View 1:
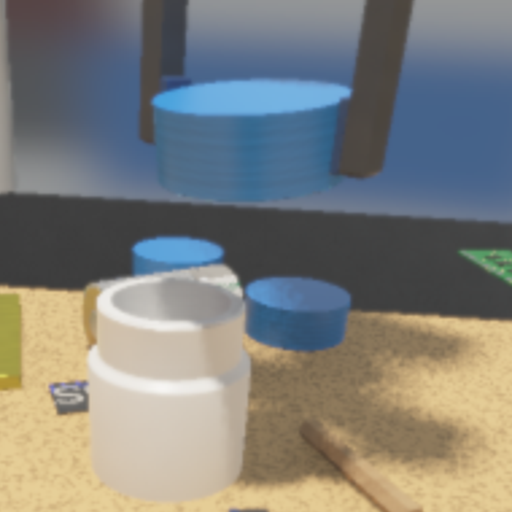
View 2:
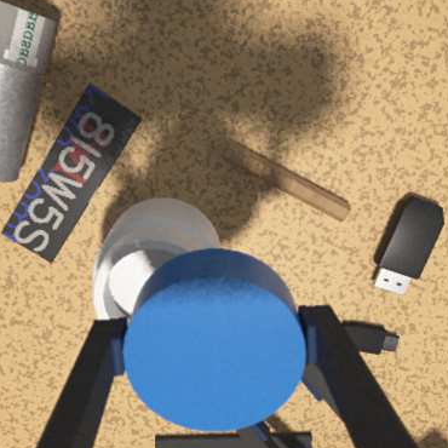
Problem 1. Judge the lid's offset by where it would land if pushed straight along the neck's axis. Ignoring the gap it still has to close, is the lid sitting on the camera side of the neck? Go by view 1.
Yes
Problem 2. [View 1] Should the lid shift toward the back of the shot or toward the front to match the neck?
Toward the back
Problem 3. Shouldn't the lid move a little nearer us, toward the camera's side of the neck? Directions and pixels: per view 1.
No
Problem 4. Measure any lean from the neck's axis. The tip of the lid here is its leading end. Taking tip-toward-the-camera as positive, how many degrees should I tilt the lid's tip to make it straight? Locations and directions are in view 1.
4 degrees
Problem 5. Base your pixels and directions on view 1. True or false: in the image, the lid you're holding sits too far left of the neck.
False
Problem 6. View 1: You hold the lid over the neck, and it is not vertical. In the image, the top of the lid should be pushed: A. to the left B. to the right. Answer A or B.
B
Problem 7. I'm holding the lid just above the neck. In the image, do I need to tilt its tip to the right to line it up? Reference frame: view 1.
No
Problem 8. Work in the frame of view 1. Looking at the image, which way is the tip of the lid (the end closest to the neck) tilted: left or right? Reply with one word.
right
